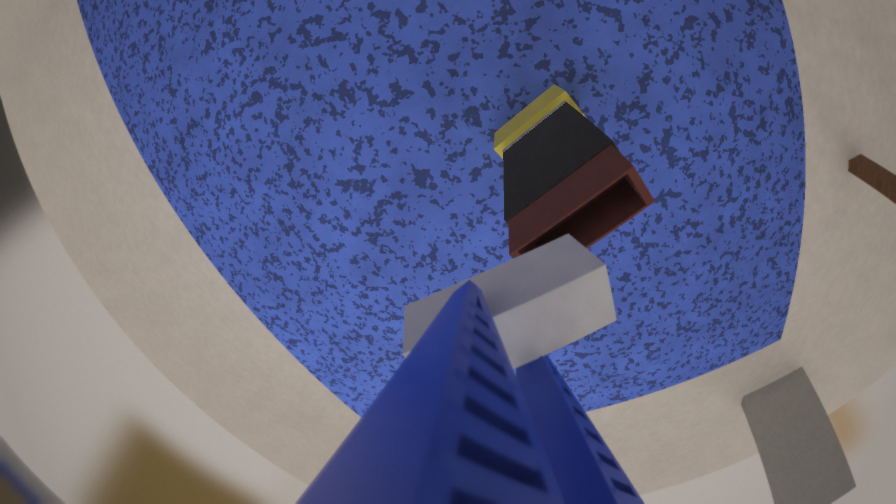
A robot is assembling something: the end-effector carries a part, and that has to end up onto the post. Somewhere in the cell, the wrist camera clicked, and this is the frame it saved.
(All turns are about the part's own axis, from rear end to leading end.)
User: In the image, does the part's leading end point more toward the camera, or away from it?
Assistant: away
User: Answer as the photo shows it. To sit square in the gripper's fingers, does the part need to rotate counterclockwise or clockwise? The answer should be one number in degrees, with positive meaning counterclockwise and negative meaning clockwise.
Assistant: 20
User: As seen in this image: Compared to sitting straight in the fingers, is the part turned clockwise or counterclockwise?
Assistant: clockwise
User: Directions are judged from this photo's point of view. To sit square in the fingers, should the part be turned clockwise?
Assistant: no
